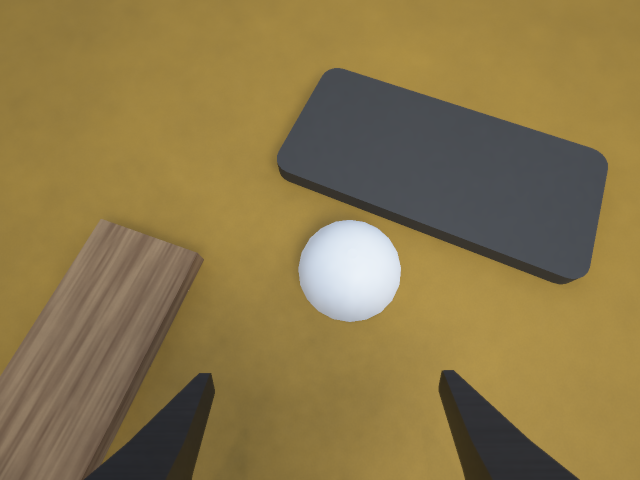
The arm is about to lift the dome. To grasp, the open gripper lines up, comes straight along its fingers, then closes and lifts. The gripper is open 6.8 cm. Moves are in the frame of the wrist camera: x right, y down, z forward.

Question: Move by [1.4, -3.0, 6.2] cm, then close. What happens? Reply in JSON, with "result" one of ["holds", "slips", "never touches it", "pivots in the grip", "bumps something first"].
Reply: {"result": "holds"}
